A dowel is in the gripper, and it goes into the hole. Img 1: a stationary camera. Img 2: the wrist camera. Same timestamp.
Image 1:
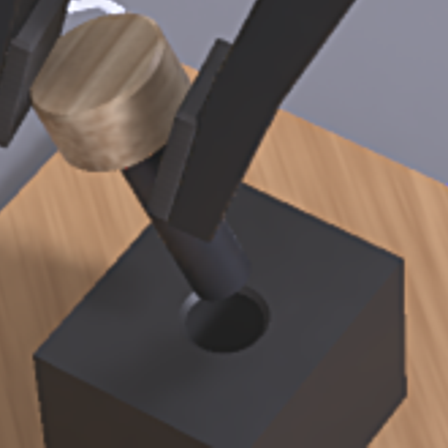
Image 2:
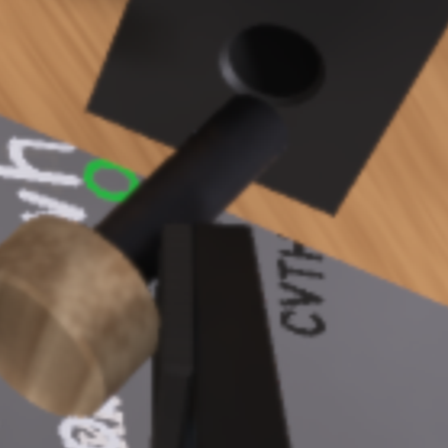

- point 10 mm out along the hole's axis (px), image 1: (219, 254)
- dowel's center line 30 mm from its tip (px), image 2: (38, 335)
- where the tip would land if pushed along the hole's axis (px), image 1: (225, 323)
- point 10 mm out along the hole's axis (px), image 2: (246, 138)
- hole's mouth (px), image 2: (271, 65)
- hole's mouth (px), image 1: (224, 317)
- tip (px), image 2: (256, 125)
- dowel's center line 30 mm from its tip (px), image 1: (100, 73)
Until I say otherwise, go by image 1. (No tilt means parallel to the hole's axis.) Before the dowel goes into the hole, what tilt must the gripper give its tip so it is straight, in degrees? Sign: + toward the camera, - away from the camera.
-6°
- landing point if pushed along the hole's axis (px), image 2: (275, 72)
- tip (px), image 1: (222, 276)
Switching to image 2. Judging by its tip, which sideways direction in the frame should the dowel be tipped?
Left
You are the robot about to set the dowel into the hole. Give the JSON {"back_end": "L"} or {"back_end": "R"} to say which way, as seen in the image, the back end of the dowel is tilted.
{"back_end": "L"}
